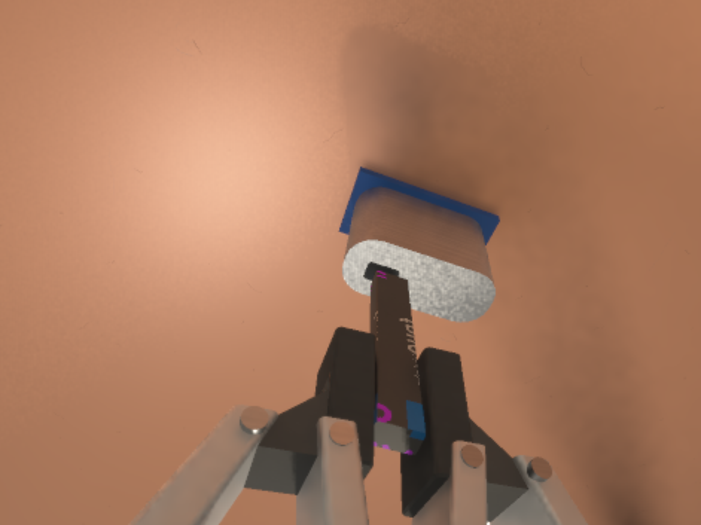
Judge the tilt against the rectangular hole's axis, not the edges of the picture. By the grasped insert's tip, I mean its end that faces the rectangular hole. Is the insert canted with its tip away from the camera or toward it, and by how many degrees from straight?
Tip away from the camera, 9°

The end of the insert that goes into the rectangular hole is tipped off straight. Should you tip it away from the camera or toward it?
toward

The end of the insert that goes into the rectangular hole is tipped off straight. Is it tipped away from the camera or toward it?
away

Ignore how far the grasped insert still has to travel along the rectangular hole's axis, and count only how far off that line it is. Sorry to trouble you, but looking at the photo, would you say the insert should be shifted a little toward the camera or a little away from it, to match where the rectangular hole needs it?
away

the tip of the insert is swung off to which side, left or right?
left

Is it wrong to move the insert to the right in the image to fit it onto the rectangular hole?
Yes
